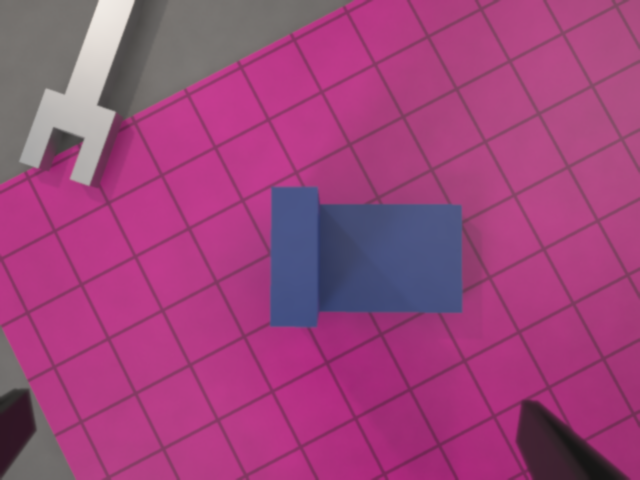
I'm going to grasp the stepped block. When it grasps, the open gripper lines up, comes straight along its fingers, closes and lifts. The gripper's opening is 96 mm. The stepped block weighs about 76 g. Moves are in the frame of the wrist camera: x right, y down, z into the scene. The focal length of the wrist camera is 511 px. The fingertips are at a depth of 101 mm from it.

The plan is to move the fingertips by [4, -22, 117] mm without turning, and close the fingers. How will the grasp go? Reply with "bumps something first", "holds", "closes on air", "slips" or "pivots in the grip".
holds

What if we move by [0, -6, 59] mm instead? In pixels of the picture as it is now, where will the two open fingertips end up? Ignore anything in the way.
[140, 327] and [446, 333]

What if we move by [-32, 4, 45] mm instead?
[10, 373] and [345, 380]

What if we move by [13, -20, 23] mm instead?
[138, 296] and [535, 304]

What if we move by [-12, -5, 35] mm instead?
[62, 347] and [423, 355]
